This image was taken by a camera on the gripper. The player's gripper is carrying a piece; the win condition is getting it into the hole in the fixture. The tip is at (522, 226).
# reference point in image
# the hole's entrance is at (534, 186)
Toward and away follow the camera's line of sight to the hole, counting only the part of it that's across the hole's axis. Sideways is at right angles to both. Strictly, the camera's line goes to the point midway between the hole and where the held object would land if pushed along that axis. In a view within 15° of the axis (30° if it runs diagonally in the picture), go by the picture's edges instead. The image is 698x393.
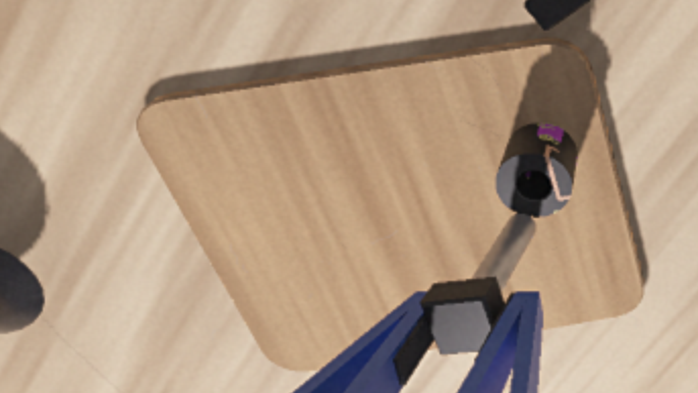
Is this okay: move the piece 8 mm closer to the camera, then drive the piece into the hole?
No. Swing the piece's tail end 9.2 degrees right, pivoting on its tip. Then make that move, and guide it straight in.
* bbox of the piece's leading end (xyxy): [507, 213, 536, 238]
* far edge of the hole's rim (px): (530, 200)
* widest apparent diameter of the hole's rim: 36 px
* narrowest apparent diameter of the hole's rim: 29 px
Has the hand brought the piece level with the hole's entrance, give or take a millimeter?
yes
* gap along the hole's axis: 1 mm
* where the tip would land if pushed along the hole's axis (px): (522, 224)
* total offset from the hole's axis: 8 mm
